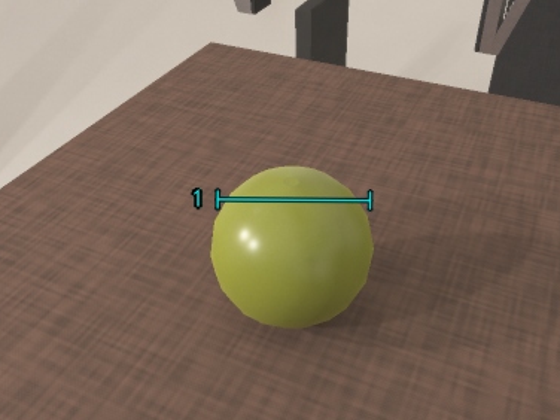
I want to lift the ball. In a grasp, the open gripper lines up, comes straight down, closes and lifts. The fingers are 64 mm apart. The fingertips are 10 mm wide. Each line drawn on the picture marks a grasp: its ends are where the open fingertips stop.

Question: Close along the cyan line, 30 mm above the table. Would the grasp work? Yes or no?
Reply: No
